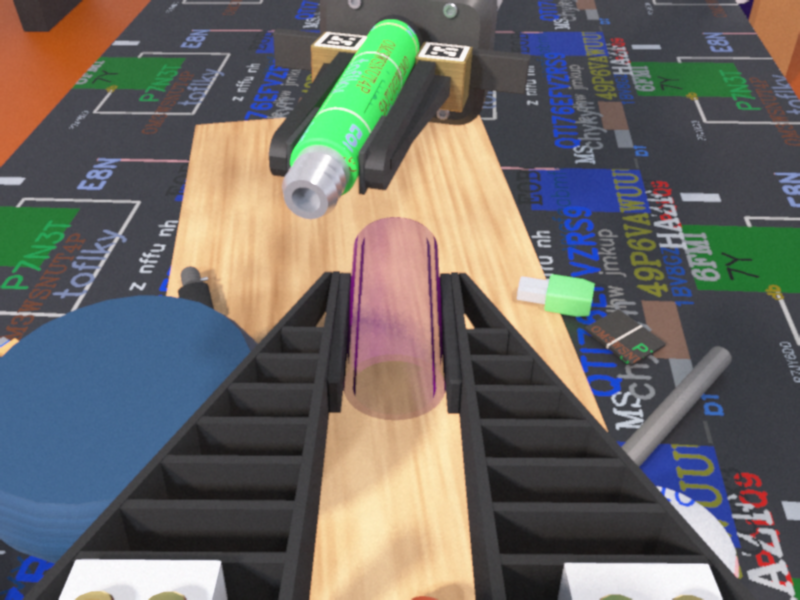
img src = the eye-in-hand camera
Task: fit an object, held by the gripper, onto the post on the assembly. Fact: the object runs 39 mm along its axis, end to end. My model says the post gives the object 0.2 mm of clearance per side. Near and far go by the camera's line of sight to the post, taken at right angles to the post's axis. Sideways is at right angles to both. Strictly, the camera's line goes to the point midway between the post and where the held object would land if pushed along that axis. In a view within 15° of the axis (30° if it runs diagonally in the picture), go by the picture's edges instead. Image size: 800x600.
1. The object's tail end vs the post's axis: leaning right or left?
right
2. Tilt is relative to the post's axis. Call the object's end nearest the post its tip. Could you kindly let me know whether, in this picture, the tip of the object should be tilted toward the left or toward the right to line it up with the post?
The tip should be tilted toward the right.
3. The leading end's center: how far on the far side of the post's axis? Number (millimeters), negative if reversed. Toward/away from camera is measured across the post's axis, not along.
-15.7
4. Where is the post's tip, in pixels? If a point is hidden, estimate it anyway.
[305, 200]
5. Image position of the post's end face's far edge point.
[299, 216]
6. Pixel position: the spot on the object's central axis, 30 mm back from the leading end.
[394, 352]
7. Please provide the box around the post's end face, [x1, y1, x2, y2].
[283, 180, 327, 219]
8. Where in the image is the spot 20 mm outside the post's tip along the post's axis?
[279, 246]
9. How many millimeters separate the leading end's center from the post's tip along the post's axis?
22.3 mm
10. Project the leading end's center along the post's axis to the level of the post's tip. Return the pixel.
[416, 195]
